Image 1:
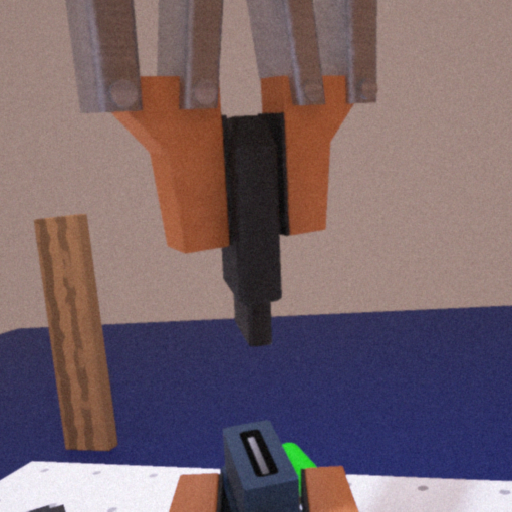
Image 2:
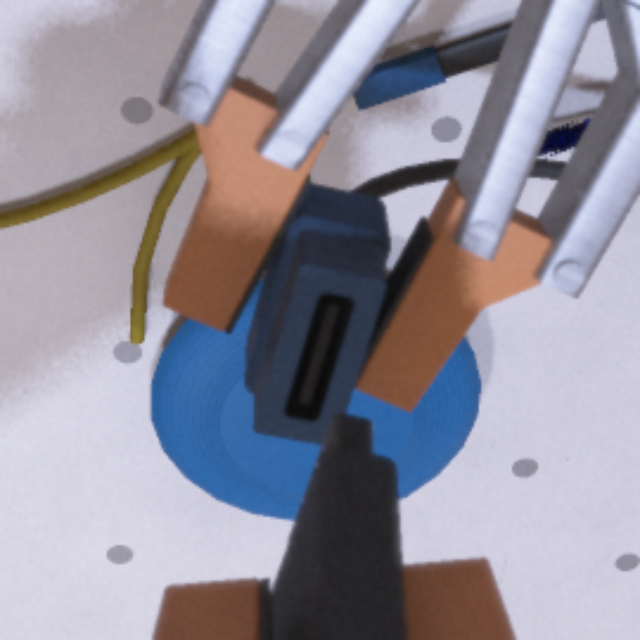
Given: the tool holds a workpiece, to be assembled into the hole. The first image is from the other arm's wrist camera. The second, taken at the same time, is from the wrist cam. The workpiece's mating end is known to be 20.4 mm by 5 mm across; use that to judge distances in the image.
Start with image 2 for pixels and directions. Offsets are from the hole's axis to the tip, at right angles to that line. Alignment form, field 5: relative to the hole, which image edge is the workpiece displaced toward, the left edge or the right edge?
Right edge
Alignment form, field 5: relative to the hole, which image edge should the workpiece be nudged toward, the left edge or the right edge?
Left edge
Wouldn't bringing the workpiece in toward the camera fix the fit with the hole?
No
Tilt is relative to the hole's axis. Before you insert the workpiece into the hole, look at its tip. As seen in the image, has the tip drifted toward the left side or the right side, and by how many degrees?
The right side, 2 degrees
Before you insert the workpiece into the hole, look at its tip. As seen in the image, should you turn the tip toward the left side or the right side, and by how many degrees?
The left side, 2 degrees
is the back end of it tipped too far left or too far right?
left
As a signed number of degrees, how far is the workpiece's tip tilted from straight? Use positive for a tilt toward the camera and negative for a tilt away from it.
+2°
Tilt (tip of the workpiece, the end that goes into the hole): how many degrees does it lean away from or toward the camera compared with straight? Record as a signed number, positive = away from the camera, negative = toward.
-2°
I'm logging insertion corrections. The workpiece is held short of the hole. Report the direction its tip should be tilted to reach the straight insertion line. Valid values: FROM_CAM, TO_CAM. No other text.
FROM_CAM
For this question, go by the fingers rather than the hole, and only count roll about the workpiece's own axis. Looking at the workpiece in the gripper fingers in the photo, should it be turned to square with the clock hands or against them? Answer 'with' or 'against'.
against
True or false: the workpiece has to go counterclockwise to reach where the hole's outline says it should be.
True.
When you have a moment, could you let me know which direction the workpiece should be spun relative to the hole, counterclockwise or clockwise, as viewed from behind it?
Counterclockwise
